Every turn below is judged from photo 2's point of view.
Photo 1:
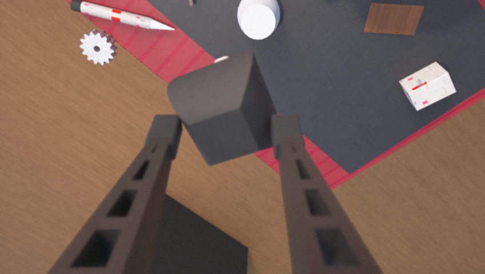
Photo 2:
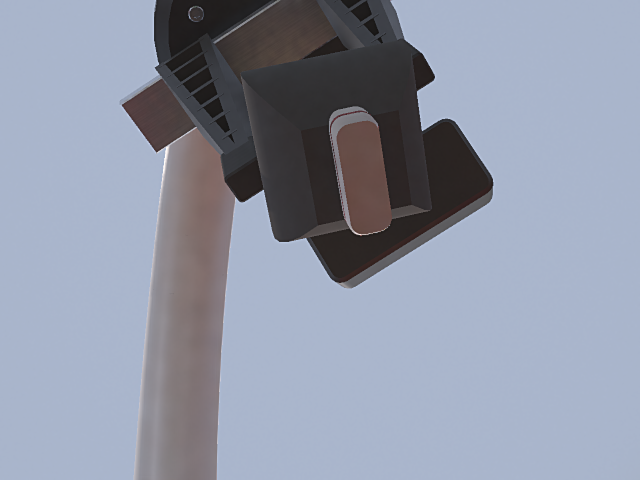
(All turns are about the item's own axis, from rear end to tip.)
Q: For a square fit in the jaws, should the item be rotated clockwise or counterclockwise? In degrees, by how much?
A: counterclockwise, 22.1 degrees
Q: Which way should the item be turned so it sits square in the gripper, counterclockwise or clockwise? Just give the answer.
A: counterclockwise
